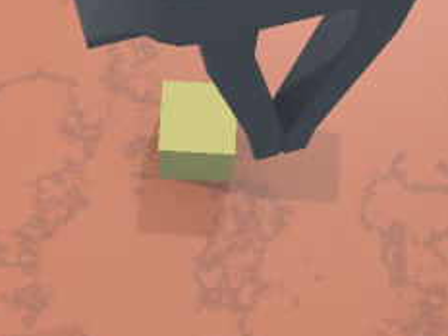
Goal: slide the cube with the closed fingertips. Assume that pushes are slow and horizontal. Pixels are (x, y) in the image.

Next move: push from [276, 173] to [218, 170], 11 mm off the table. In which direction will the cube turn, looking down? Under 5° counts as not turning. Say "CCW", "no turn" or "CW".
CW
